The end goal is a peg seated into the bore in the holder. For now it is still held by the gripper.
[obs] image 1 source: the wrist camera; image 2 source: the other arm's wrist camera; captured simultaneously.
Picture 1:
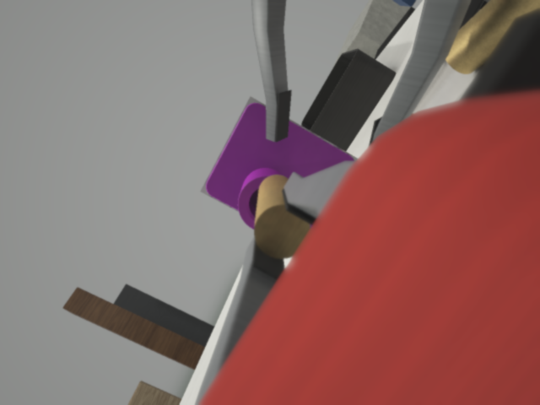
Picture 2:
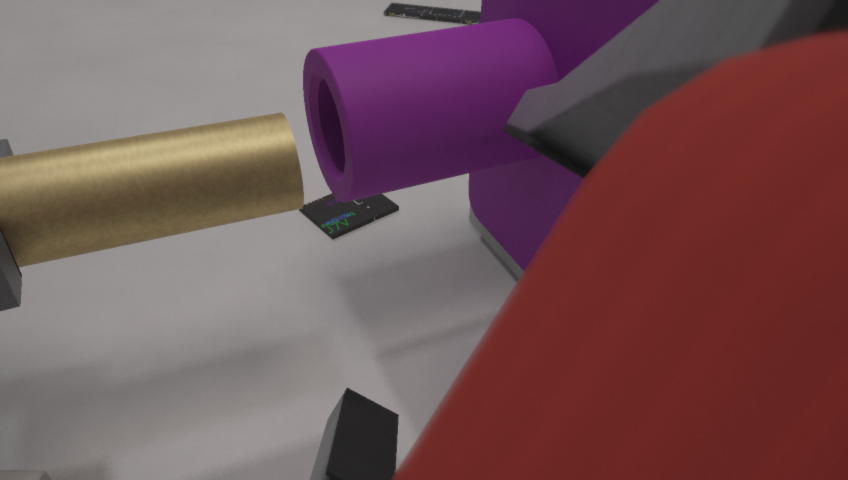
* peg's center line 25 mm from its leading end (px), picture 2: x=188, y=180
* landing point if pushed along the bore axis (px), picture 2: x=342, y=150
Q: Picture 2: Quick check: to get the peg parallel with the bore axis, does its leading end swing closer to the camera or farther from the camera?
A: farther
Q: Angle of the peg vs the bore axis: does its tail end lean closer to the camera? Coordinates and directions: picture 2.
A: no
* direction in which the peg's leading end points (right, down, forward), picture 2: [0.92, -0.22, 0.32]
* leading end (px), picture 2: x=290, y=161
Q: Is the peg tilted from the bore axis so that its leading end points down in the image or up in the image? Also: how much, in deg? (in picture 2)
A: 1° down
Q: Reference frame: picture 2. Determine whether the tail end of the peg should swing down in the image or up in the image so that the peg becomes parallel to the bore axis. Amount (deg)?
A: 1° down
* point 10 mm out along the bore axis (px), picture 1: x=267, y=207
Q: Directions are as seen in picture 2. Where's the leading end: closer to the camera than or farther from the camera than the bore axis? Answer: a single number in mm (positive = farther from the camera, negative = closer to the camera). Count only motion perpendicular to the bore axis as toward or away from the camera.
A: -11
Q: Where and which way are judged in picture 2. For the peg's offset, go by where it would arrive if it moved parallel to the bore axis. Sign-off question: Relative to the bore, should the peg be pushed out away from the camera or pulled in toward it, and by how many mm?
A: Out away from the camera, 11 mm
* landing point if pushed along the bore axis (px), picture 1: x=275, y=189
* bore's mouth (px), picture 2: x=326, y=127
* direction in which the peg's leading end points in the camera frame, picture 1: [-0.01, -0.22, 0.97]
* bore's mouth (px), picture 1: x=266, y=204
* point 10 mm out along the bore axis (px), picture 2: x=290, y=134
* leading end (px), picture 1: x=276, y=192
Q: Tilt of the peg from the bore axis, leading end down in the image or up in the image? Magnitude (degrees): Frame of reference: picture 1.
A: 2° up
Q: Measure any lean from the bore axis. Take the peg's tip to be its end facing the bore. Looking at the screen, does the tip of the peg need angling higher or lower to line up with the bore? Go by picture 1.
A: Lower
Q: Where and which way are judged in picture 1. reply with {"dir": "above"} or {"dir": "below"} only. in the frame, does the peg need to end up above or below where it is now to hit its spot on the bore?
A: {"dir": "below"}
